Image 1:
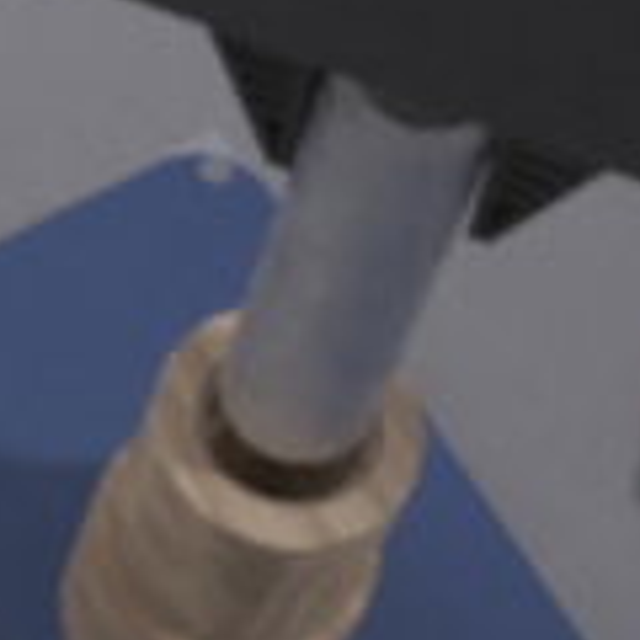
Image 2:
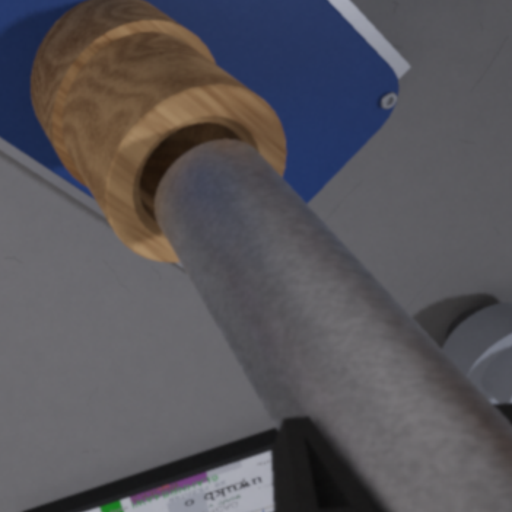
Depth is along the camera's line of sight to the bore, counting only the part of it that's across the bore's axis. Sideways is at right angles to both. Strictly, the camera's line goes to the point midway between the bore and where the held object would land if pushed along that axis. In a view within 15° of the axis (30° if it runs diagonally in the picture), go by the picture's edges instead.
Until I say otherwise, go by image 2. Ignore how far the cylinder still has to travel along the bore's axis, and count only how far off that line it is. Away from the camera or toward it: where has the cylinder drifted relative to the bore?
Toward it

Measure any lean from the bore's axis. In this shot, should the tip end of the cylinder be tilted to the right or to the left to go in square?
It should be tilted to the left.

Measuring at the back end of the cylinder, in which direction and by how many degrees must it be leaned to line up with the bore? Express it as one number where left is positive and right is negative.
-3°

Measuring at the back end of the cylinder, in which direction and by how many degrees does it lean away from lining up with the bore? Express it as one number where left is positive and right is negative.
+3°
